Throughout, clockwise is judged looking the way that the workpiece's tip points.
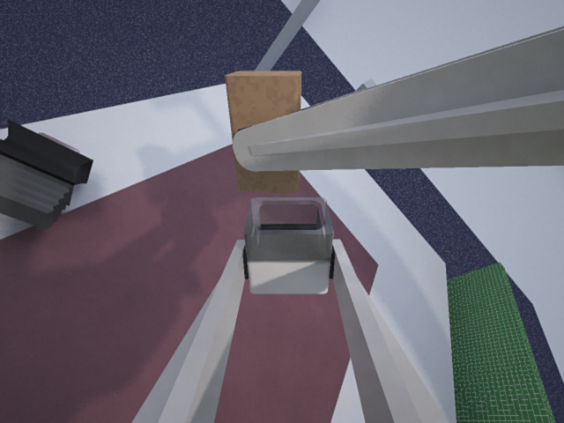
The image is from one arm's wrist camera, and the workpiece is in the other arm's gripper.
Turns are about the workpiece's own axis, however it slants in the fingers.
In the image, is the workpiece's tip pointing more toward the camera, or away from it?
Away
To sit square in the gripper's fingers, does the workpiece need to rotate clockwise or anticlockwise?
Clockwise
